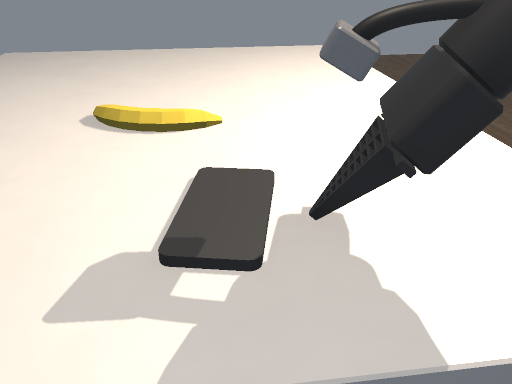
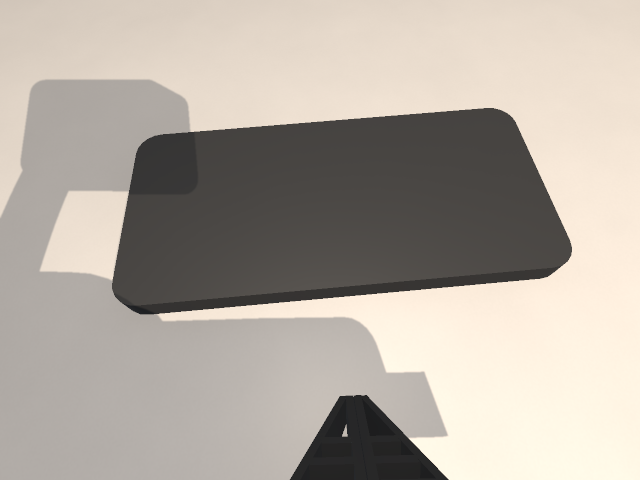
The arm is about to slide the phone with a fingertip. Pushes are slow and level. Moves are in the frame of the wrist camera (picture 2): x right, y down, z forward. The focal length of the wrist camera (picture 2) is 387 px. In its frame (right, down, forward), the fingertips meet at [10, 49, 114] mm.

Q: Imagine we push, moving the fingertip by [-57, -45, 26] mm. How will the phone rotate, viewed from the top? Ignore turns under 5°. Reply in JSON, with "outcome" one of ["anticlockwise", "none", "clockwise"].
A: {"outcome": "clockwise"}

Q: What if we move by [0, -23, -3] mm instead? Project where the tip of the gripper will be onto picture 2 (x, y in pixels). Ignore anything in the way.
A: [354, 330]
